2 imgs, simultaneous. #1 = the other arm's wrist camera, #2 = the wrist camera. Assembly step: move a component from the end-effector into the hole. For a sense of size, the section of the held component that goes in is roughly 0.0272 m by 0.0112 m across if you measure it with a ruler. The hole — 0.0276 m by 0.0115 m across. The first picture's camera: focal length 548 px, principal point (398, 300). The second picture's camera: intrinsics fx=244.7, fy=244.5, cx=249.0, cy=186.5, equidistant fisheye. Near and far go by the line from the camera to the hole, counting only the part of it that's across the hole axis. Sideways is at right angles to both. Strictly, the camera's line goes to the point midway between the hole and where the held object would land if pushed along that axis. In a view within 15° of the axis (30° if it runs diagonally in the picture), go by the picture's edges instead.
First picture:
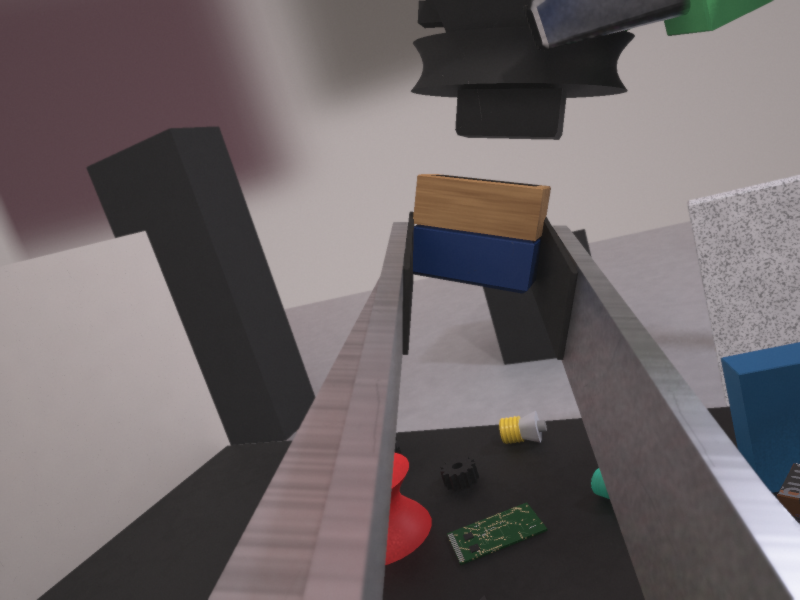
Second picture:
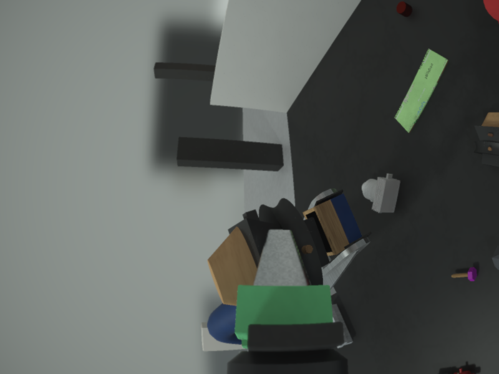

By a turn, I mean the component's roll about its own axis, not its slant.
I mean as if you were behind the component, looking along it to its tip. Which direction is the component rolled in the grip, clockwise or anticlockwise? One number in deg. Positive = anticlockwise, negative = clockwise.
-28
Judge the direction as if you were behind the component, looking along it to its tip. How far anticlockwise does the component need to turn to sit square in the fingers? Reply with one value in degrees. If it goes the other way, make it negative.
28
